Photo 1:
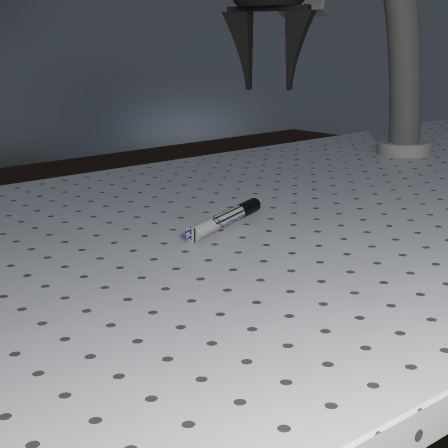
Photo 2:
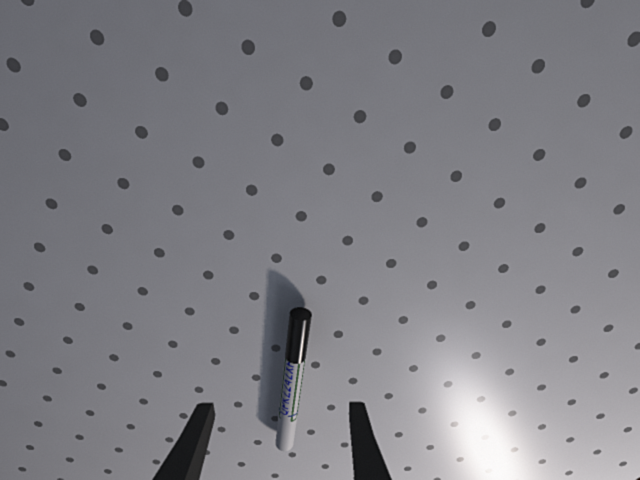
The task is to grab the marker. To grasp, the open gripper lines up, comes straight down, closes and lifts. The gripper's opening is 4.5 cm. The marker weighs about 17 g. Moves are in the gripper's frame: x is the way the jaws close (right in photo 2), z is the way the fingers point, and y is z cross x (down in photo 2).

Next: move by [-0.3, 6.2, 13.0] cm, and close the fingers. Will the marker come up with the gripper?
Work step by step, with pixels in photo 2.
Open fingertips: [266, 318] and [327, 317]
Their height above the table: 0.4 cm
Way in: clear.
The fingers overlap it by 1.2 cm from their tips.
Width at the pads: 1.6 cm
Once gripped, the pads press on it about 5° from head-on.
Weight: about 17 g
Center of mass: [291, 384], 6.3 cm horizontally from the middle of where it's gripped
The pads can hold that.
Answer: Yes
